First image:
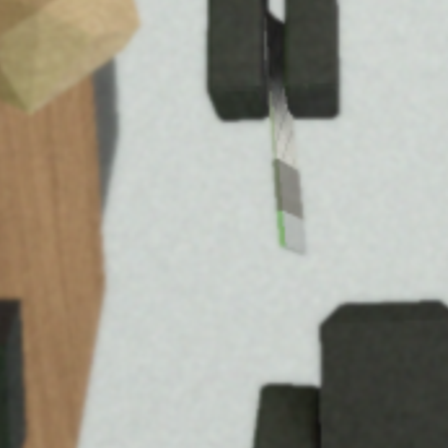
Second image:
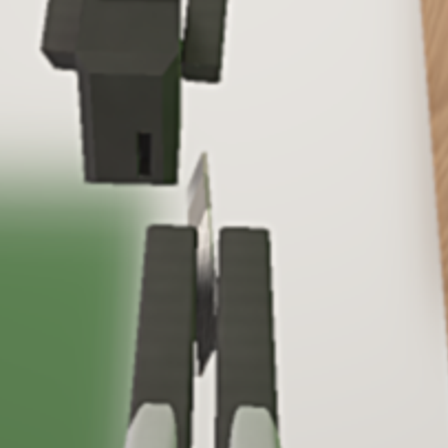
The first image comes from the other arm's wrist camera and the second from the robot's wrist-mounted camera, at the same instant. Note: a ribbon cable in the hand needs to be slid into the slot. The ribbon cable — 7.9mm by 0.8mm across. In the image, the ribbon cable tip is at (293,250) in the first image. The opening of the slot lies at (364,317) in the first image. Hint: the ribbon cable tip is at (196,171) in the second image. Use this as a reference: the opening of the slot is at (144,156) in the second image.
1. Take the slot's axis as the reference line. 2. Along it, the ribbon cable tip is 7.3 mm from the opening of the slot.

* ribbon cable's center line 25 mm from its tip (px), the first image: (275,45)
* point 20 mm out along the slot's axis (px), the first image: (359,149)
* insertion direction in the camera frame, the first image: [0.04, 0.93, -0.36]
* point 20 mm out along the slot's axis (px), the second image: (133,265)
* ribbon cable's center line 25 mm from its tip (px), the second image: (207,326)
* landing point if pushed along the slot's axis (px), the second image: (197,134)
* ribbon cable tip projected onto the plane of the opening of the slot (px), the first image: (294,315)
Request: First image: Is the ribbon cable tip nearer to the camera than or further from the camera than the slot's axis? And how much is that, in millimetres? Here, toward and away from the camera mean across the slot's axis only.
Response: nearer, 5 mm
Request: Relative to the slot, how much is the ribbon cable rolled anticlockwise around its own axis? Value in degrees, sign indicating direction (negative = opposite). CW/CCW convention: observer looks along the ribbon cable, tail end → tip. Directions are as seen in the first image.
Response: -16
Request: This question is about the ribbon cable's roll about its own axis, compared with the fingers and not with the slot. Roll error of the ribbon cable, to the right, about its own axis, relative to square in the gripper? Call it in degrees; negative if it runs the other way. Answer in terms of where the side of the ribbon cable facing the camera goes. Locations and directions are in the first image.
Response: -16
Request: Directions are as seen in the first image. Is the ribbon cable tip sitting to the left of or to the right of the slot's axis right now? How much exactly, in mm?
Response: left, 8 mm
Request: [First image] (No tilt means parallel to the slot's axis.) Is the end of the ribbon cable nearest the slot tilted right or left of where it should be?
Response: right
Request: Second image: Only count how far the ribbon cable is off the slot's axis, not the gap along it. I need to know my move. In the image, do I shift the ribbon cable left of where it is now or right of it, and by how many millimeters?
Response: Left of it, 8 mm
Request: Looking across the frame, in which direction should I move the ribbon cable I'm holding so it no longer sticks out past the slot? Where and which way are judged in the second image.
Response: To the left.
